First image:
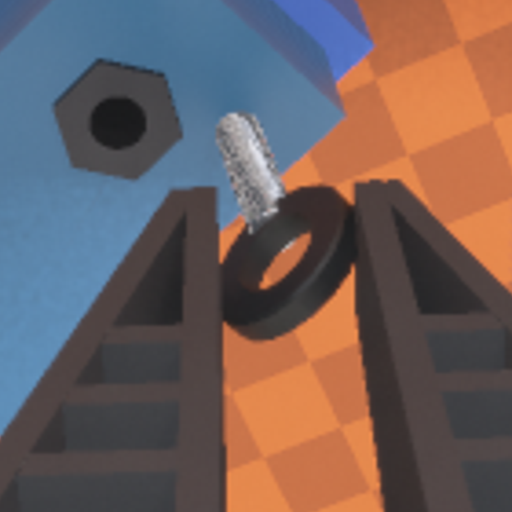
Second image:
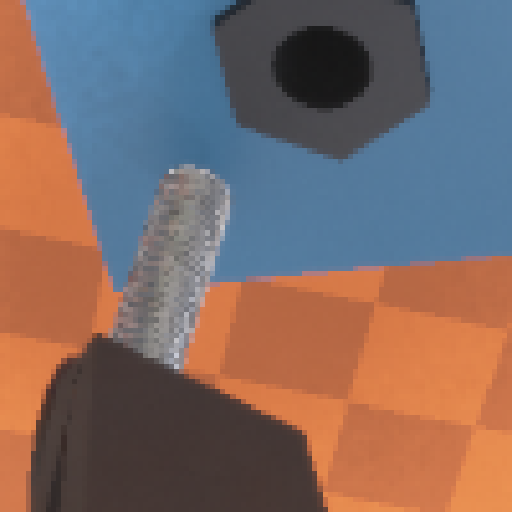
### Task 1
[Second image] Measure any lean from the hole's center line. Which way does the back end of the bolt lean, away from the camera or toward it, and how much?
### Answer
Away from the camera, 3.1 degrees.
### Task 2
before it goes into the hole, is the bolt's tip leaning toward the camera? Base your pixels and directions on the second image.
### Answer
yes
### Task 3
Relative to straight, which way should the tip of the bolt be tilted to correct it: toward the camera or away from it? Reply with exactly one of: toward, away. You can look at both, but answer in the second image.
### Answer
away
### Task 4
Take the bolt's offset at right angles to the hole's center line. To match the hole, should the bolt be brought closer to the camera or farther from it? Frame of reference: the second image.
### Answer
Closer
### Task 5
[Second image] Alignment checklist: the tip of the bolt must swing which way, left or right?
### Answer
left
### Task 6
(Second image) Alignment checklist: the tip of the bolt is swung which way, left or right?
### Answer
right
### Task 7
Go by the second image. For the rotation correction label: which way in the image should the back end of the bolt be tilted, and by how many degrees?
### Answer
Right, 5.5°
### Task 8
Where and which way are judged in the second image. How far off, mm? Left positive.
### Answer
5 mm
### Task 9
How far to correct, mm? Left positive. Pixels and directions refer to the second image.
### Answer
-5 mm
